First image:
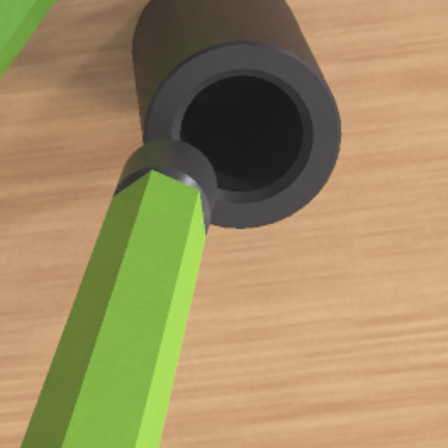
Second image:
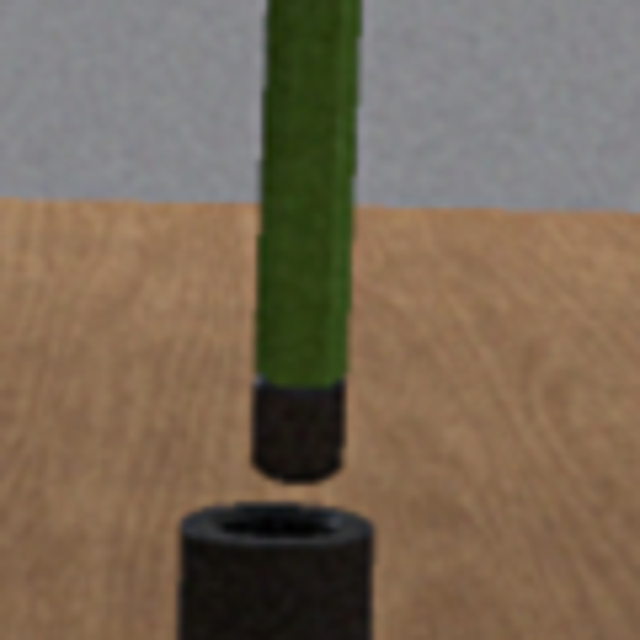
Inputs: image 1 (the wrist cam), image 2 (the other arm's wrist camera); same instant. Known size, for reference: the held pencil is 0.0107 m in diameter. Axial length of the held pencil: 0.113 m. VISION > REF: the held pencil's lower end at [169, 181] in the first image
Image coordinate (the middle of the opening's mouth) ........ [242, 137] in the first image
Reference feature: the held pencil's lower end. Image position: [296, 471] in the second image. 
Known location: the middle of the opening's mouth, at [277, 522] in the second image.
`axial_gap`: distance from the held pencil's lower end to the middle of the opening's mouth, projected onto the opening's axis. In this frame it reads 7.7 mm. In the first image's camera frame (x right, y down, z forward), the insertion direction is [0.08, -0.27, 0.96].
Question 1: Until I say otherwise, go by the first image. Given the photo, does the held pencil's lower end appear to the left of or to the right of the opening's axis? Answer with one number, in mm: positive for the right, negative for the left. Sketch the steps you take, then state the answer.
Leading end at [169, 181], opening at [242, 137]
Gap along the axis ≈ 7.7 mm
Pushed straight in, it lands at [166, 161]
Its miss has a component of 79.5 px to the left
Scale that way ≈ 8.76 px/mm
Offset = 79.5 / 8.76 = 9.1 mm
Final answer: -9.1
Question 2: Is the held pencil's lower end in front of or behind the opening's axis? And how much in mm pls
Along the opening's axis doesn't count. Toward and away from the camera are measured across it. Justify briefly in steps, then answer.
The first image: leading end at [169, 181], opening at [242, 137]
The second image: leading end at [296, 471], opening at [277, 522]
Let g be the gap along the axis, d the offset away from the first image's camera, and s the offset to the right in the first image
s ≈ -9.1 mm
In the first image it looks 2.6 mm out along the axis: 0.3 g + 0.95 d + 0.06 s = 2.6
In the second image it looks 5.6 mm out along the axis: 0.98 g + 0.03 d + 0.22 s = 5.6
Solving: g = 7.7 mm, d = 0.9 mm
Final answer: 0.9 mm behind
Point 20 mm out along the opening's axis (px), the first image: [258, 191]
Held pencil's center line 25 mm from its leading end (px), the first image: [144, 265]
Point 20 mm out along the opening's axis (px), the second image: [281, 346]
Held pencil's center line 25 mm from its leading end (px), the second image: [304, 252]
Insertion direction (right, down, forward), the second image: [-0.03, 1.00, -0.06]
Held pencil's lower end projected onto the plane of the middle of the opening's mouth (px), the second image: [294, 541]
